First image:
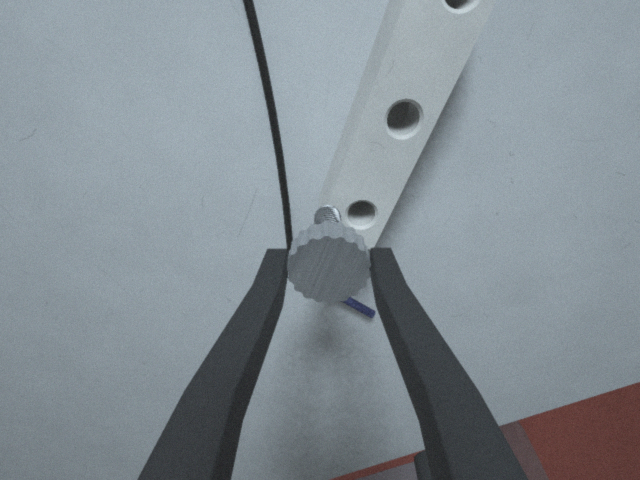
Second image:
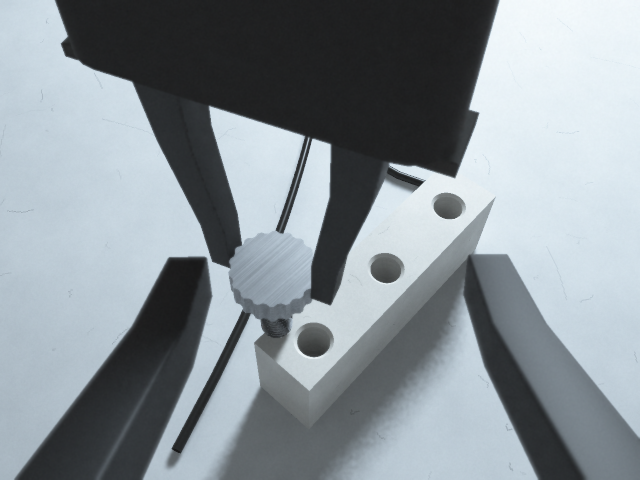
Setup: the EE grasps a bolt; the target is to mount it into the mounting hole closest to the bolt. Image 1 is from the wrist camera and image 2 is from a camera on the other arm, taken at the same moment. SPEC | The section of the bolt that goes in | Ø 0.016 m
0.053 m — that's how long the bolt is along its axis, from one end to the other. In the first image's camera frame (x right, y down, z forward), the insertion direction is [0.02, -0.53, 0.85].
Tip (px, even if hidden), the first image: [327, 216]
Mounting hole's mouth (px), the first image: [361, 215]
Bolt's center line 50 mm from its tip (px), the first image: [328, 267]
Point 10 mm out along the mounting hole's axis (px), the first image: [363, 223]
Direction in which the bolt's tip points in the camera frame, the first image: [0.01, -0.53, 0.85]
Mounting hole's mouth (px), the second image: [313, 340]
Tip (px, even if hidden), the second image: [276, 324]
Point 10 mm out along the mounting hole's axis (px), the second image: [314, 331]
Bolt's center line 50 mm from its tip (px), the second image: [273, 271]
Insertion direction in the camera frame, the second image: [-0.02, 0.58, 0.82]
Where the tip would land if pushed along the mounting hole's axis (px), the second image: [277, 325]
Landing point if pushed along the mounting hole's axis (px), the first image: [327, 215]
